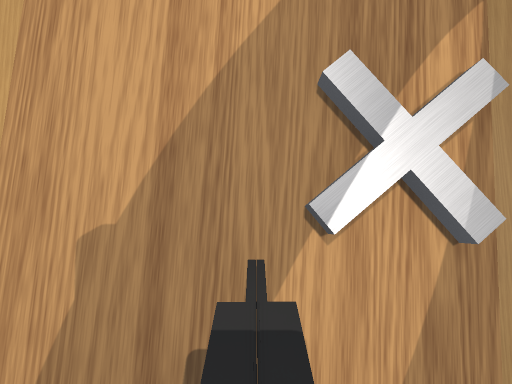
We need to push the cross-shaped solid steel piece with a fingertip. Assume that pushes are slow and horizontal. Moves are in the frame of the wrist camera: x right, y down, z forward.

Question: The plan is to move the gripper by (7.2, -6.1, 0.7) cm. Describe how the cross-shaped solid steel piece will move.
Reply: It slides along with almost no turn.

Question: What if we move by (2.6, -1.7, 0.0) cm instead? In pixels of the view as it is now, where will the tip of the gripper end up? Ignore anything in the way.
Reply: (306, 239)

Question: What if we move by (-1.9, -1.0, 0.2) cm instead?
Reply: (219, 253)
